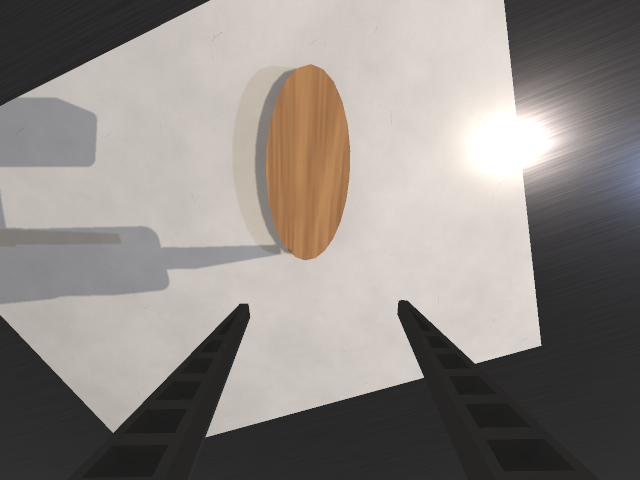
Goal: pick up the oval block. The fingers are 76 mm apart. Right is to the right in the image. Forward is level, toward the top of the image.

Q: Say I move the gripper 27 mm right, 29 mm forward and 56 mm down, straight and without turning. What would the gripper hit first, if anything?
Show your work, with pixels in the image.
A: Path of the gripper's tip: [323, 308] to [363, 223]
Height above the table: 93 mm to 38 mm
Nothing is in the way.
Answer: Nothing
